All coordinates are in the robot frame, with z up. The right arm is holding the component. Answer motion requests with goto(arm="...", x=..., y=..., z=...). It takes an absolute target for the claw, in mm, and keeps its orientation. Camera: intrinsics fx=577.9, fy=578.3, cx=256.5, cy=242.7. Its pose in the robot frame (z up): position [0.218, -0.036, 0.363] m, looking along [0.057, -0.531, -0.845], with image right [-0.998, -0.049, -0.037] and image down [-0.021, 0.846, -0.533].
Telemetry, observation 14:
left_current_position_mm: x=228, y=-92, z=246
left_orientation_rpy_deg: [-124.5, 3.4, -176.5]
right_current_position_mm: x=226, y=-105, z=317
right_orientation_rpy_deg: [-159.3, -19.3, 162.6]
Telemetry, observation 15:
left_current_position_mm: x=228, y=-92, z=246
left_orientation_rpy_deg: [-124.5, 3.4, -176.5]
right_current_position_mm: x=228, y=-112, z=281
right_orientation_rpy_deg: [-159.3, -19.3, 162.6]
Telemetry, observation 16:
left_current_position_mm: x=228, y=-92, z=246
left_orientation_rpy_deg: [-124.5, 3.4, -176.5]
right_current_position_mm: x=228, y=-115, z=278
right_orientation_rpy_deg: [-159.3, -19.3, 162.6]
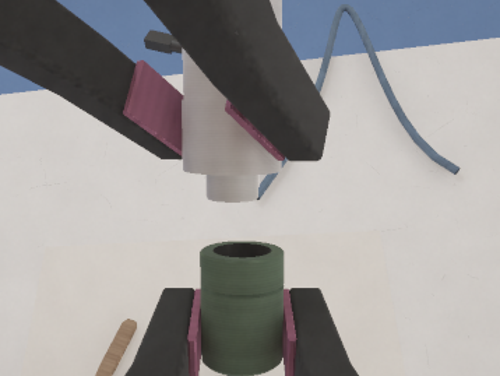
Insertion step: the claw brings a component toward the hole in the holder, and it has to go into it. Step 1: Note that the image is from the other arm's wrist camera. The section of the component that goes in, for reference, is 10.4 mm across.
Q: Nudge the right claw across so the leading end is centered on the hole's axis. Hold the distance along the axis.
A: goto(arm="right", x=226, y=-115, z=278)
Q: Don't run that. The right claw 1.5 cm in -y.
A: goto(arm="right", x=228, y=-130, z=278)
